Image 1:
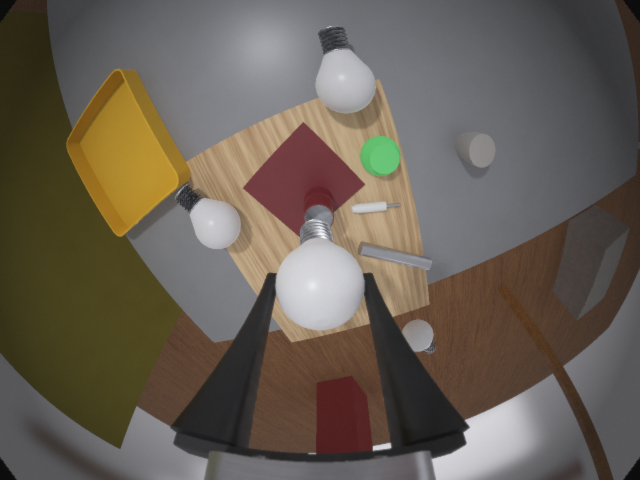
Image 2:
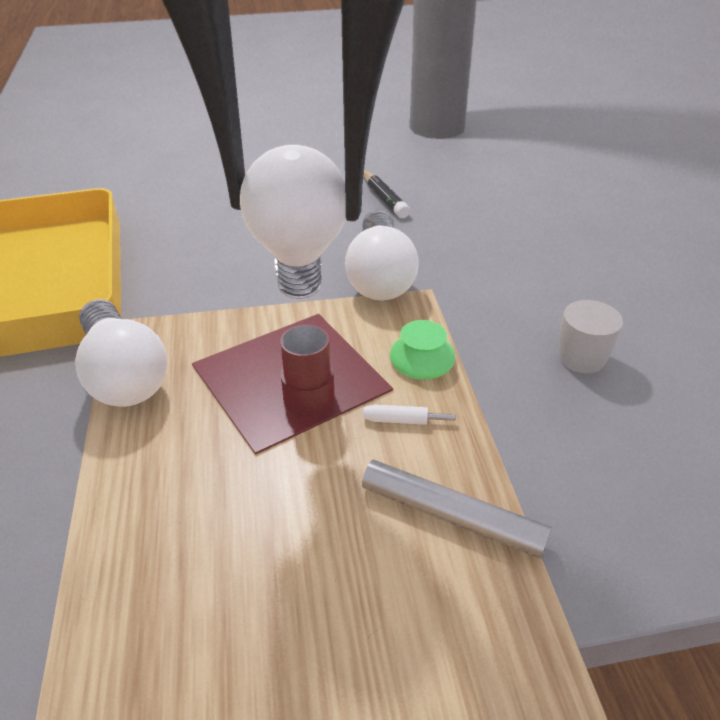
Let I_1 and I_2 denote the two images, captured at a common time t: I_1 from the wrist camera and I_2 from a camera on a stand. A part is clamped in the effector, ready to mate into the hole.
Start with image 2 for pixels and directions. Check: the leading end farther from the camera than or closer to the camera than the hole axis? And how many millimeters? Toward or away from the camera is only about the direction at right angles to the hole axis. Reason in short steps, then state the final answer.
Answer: Image 2: leading end at [299, 284], hole at [304, 339]
Image 1: leading end at [315, 231], hole at [318, 218]
Let g be the gap along the axis, d the offset away from image 2's camera, and s the offset to the right in image 2
s ≈ -0.6 mm
In image 2 it looks 31.9 mm out along the axis: 0.77 g + 0.64 d = 31.9
In image 1 it looks 10.5 mm out along the axis: 0.41 g - 0.86 d - 0.29 s = 10.5
Solving: g = 36.8 mm, d = 5.5 mm
Answer: farther, 5.5 mm
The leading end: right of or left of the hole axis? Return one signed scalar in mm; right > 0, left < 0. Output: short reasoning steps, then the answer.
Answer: Leading end at [299, 284], hole at [304, 339]
Gap along the axis ≈ 36.9 mm
Pushed straight in, it lands at [303, 333]
Its miss has a component of 0.9 px left
Scale that way ≈ 1.65 px/mm
Offset = 0.9 / 1.65 = 0.5 mm
Answer: -0.5
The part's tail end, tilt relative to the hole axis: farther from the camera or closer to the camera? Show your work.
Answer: If it were straight, the part would be seen about 55° from end-on
It's seen about 46° from end-on
Its tail end leans 55 - 46 = 9° closer to the camera, so its leading end points farther from the camera
Answer: closer
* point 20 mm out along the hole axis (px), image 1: [318, 227]
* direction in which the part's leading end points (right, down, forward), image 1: [-0.06, -0.61, 0.79]
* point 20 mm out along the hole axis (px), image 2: [302, 313]
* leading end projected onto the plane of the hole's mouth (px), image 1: [316, 213]
